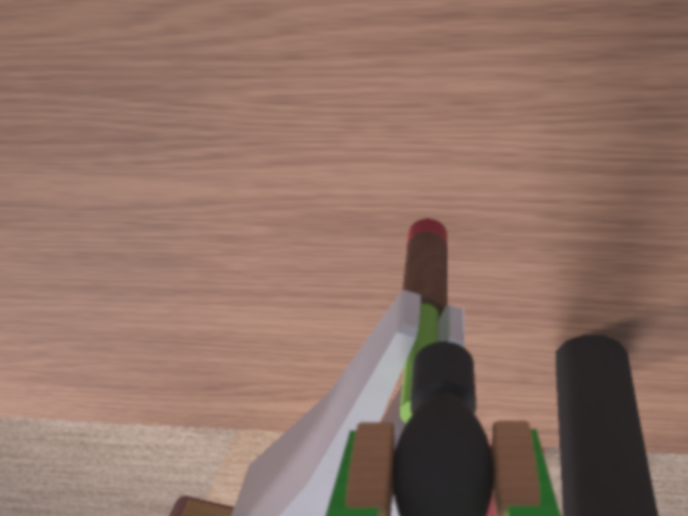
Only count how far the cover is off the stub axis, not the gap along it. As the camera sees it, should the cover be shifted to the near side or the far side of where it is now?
the far side
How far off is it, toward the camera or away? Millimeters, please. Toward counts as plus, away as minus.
+21 mm
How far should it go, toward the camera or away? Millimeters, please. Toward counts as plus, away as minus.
-21 mm
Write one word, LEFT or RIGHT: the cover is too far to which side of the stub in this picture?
RIGHT
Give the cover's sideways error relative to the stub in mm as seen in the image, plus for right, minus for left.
+5 mm
